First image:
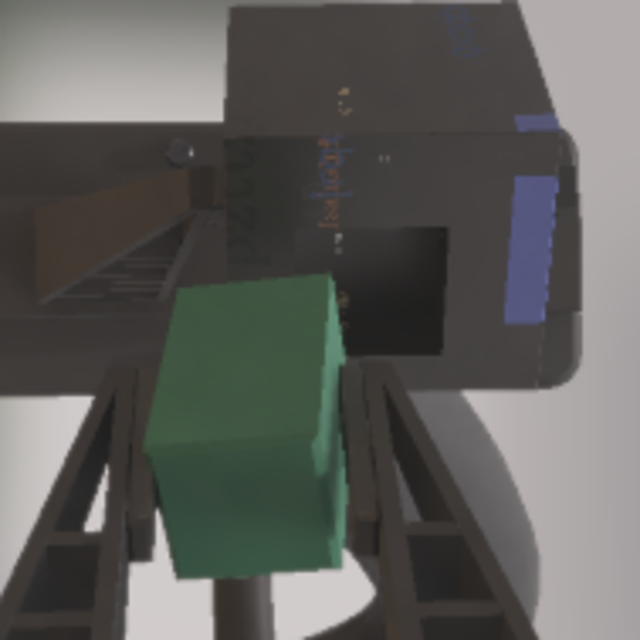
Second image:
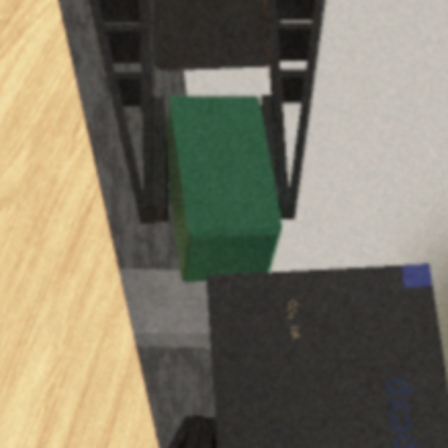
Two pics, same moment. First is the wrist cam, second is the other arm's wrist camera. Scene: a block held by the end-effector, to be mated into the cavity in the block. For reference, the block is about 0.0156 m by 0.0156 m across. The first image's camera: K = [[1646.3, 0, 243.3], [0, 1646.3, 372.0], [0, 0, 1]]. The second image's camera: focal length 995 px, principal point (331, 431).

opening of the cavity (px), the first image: (370, 293)
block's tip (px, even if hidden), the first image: (266, 341)
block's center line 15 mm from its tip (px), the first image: (255, 426)
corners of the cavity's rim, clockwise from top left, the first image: (294, 229), (449, 226), (442, 355), (295, 357)
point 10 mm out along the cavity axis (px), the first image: (375, 344)
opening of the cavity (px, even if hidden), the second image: (303, 309)
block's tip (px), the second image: (231, 259)
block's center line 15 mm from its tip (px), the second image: (219, 185)
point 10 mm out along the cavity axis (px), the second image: (298, 257)
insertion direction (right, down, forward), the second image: [0.10, 0.93, -0.35]
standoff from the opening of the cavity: 11.0 mm
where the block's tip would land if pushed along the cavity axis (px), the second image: (235, 317)
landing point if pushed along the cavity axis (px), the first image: (266, 286)
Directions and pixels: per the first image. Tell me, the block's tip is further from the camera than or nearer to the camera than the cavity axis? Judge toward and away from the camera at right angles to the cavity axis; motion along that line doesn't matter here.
nearer
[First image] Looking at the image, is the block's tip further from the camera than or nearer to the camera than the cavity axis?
nearer
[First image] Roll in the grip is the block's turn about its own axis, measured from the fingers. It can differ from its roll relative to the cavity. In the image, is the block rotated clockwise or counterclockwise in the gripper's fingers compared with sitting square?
counterclockwise
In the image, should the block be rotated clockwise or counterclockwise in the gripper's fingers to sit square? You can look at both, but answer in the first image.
clockwise
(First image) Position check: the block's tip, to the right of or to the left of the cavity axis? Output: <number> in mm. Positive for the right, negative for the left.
-11.2
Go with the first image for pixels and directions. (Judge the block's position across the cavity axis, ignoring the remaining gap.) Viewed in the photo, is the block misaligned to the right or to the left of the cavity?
Left
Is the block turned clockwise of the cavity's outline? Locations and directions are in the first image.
No.
